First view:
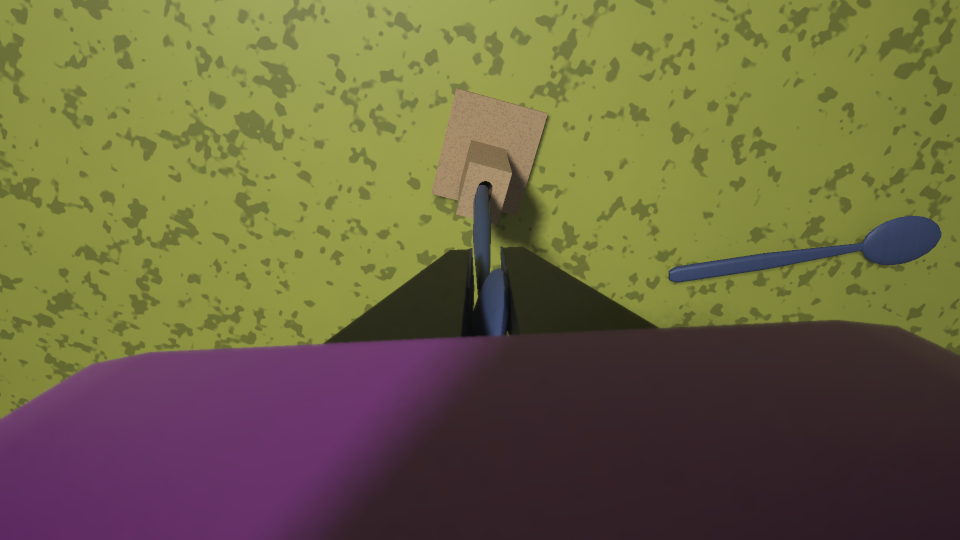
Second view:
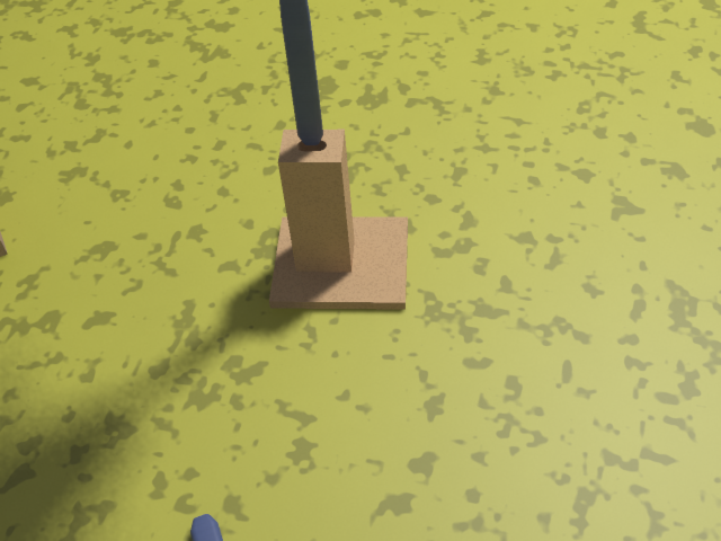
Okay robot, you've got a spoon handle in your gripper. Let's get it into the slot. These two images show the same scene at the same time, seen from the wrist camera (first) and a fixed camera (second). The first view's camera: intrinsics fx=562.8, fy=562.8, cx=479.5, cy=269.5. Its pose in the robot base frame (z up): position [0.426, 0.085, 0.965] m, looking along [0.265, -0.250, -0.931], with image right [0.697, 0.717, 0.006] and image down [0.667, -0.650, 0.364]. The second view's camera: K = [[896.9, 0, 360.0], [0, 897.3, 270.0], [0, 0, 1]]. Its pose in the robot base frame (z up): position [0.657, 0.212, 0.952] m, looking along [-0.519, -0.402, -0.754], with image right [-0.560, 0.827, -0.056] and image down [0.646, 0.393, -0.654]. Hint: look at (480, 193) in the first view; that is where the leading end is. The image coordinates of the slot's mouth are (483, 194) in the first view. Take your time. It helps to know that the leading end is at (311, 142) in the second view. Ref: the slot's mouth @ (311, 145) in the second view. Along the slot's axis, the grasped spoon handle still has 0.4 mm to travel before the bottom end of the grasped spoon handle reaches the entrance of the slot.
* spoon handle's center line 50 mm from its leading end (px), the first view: (481, 229)
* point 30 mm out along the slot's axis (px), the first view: (484, 213)
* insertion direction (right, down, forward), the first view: [-0.01, -0.36, 0.93]
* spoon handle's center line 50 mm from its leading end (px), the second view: (296, 24)
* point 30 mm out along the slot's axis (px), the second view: (303, 78)
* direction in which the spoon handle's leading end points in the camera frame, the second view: [0.06, 0.65, 0.75]
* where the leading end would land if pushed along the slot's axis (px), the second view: (311, 143)
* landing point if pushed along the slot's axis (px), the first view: (480, 193)

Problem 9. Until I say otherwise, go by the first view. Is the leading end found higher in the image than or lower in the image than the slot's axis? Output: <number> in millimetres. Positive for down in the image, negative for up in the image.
0

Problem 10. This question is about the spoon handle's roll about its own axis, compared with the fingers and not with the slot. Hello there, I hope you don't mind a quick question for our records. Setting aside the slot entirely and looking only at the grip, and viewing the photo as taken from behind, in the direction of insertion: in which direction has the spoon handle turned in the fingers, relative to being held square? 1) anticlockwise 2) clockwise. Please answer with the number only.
2

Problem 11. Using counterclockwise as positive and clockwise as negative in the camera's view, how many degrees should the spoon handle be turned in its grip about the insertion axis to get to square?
+18°
